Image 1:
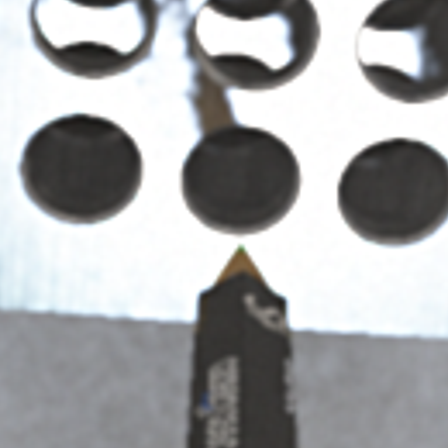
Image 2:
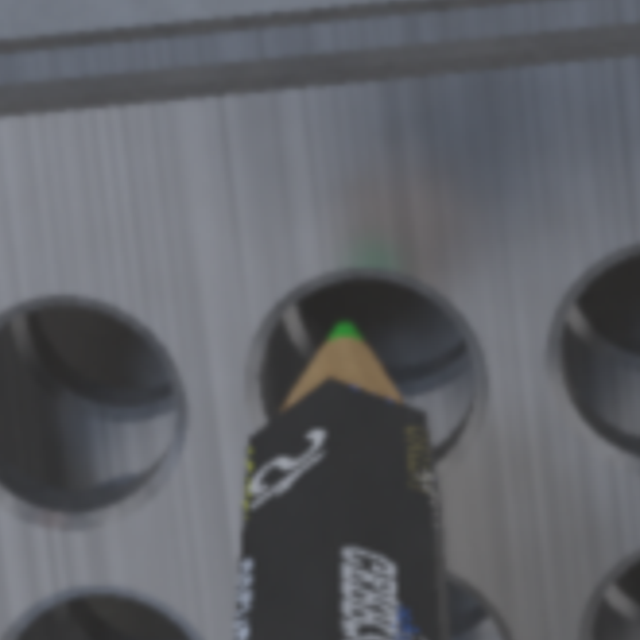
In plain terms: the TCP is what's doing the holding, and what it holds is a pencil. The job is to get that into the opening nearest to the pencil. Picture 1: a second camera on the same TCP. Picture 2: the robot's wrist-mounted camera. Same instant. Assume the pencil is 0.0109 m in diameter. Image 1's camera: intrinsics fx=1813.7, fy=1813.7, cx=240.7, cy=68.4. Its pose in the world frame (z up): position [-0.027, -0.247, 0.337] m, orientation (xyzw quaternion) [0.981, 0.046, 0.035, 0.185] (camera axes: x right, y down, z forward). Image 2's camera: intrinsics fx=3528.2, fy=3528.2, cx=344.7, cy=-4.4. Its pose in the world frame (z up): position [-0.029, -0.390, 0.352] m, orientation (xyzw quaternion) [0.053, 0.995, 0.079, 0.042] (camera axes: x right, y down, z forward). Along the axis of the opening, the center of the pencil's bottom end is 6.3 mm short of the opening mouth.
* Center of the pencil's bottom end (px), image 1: (240, 246)
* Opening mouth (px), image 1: (240, 181)
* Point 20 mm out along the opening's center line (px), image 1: (250, 262)
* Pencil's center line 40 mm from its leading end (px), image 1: (240, 400)
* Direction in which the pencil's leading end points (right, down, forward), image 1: [0.00, -0.26, 0.97]
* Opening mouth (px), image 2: (365, 386)
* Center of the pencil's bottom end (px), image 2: (345, 331)
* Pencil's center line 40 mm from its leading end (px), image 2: (345, 630)
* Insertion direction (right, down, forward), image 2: [0.08, -0.16, 0.98]
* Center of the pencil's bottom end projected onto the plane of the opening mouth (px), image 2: (353, 304)
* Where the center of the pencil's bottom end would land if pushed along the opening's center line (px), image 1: (237, 221)
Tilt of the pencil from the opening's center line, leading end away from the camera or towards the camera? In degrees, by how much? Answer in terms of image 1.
Away, 7°
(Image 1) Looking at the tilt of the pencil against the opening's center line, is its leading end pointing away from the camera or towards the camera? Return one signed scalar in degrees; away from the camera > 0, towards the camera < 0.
7
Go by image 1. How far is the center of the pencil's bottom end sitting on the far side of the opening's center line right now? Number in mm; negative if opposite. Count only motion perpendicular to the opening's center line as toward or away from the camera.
5.0
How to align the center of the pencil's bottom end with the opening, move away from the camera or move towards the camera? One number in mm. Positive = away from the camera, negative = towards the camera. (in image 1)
-5.0
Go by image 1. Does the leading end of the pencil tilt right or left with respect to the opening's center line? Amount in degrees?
Right, 2°
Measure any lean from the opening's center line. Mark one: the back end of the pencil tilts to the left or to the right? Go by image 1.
left
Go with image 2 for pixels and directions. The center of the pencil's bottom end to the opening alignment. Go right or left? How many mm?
Right, 2.0 mm
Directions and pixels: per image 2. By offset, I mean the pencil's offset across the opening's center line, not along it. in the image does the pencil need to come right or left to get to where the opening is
right
